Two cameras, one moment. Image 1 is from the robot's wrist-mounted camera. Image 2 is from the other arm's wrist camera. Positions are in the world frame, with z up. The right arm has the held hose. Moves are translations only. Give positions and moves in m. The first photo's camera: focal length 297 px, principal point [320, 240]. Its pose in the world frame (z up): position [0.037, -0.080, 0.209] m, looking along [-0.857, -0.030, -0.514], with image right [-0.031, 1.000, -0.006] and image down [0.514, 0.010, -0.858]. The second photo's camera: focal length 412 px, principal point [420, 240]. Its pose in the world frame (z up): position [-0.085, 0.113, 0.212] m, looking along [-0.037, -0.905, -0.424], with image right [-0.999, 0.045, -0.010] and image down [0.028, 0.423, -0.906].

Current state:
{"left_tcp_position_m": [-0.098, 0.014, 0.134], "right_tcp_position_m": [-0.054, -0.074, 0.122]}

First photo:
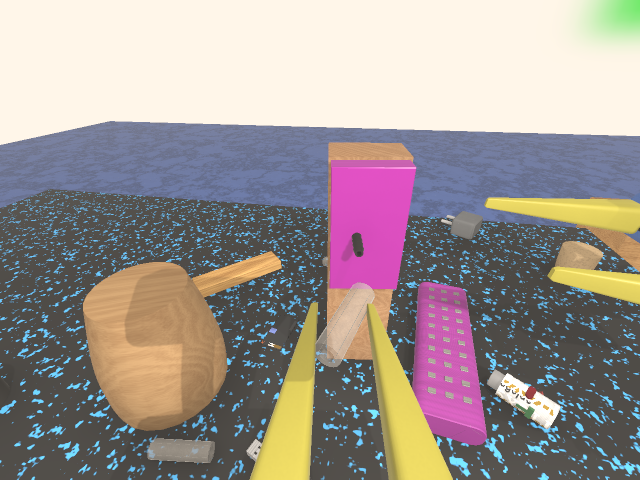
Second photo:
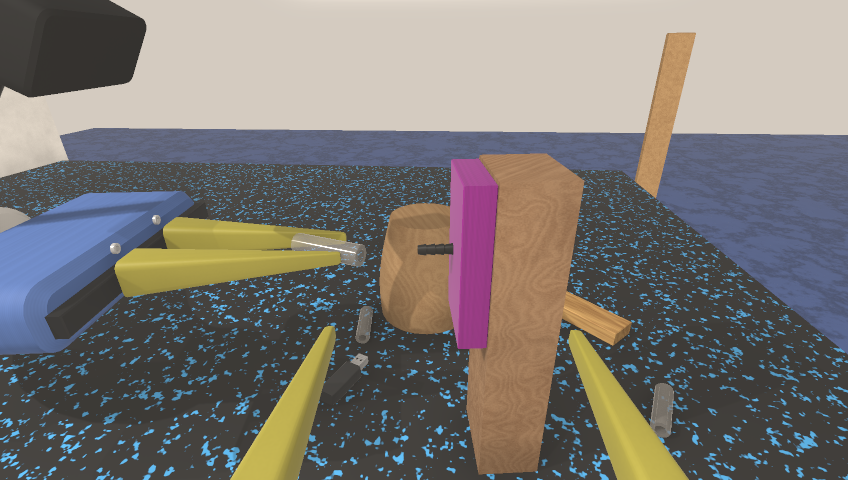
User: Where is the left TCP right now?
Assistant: [-0.098, 0.014, 0.134]
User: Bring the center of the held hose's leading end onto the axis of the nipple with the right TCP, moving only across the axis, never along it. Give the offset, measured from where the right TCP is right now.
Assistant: [0.000, 0.000, 0.002]
